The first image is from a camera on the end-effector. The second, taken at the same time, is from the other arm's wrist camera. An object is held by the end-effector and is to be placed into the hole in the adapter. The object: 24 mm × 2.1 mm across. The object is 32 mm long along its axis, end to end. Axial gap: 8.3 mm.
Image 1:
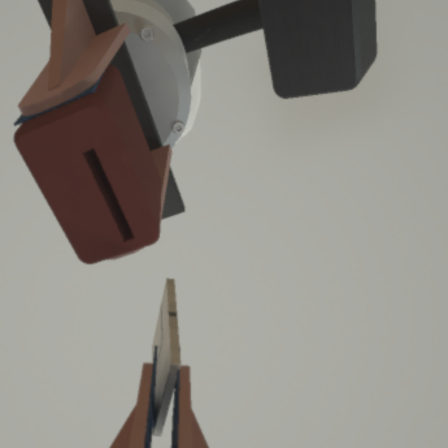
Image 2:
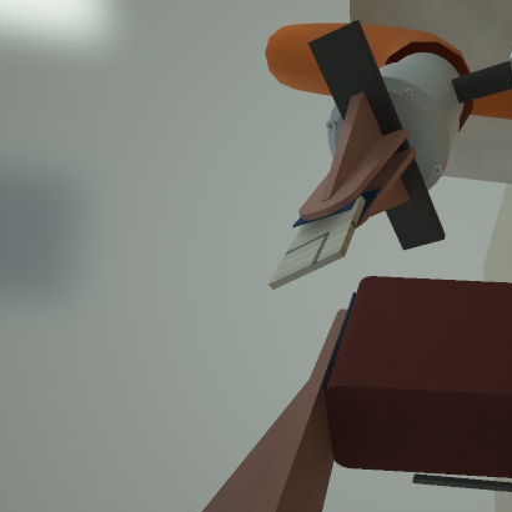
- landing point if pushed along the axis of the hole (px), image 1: (162, 296)
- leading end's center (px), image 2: (305, 271)

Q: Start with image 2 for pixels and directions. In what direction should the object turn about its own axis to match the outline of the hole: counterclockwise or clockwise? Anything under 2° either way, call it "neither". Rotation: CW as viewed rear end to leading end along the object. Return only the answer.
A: counterclockwise
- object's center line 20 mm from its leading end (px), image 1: (164, 365)
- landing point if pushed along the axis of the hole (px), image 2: (295, 289)
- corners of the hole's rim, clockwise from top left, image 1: (82, 153), (93, 148), (134, 238), (124, 241)
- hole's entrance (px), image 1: (110, 198)

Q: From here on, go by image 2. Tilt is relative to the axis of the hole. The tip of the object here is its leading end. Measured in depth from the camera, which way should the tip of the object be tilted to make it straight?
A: Toward the camera

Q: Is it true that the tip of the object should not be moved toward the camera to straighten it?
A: No
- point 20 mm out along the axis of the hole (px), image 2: (431, 260)
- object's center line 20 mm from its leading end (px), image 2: (323, 232)
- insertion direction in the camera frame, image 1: [0.03, -0.64, 0.77]
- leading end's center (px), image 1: (162, 314)

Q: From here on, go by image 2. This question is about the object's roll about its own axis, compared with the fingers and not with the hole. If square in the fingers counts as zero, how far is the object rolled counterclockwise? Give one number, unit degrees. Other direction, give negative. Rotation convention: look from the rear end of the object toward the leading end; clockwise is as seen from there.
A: -7
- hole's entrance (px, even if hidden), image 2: (427, 302)
